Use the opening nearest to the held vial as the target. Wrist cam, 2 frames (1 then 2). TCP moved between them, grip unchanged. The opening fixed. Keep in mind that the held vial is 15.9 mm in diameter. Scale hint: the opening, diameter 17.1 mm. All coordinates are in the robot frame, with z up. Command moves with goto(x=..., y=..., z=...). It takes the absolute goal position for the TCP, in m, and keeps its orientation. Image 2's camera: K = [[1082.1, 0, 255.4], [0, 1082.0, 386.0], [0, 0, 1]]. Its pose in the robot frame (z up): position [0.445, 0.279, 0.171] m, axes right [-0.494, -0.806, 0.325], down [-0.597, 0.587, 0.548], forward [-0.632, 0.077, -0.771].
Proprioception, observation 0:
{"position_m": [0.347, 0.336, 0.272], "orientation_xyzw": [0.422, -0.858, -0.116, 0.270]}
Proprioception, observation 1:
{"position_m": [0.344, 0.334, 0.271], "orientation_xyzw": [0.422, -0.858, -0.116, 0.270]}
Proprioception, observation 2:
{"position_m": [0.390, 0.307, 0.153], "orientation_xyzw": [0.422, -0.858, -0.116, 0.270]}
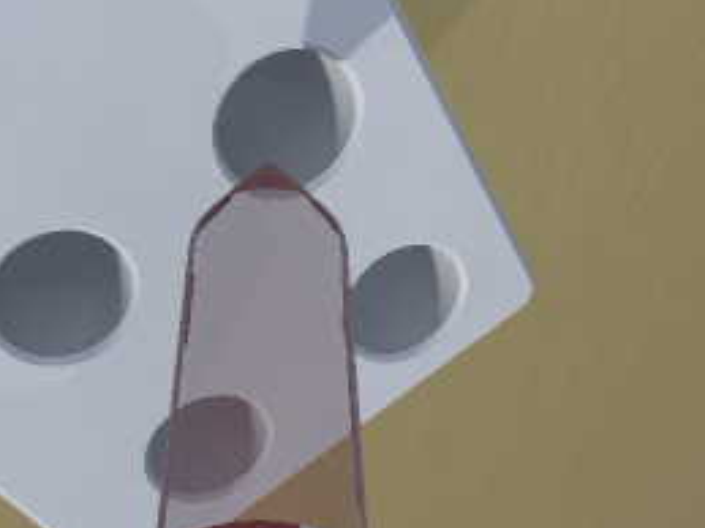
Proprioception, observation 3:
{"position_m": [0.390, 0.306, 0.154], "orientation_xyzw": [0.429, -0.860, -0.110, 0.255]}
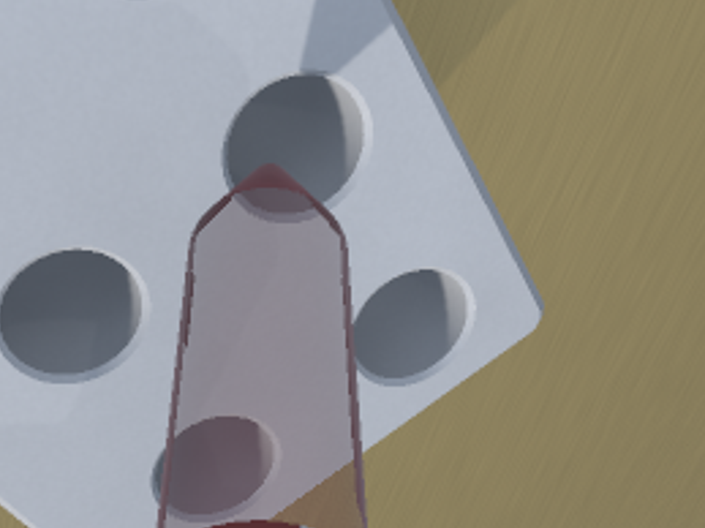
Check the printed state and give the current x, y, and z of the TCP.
[0.390, 0.306, 0.154]
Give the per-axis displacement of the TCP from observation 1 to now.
[0.046, -0.028, -0.117]
